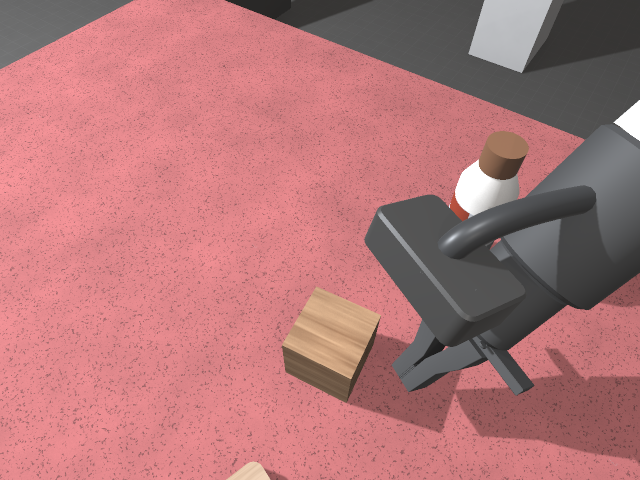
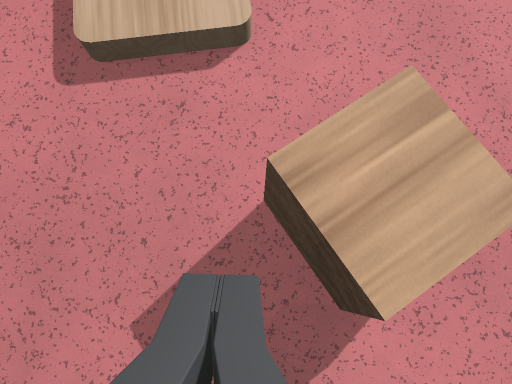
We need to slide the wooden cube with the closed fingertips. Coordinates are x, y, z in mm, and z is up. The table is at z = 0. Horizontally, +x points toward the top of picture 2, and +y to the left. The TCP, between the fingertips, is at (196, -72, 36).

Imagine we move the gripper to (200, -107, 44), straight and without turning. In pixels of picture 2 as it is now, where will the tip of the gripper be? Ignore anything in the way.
(348, 293)

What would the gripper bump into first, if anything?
The wooden cube

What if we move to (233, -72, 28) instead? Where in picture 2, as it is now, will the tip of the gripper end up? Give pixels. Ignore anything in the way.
(225, 188)

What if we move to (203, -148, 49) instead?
(507, 282)

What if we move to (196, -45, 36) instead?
(129, 306)

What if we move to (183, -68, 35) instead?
(206, 354)

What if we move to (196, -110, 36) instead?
(352, 306)
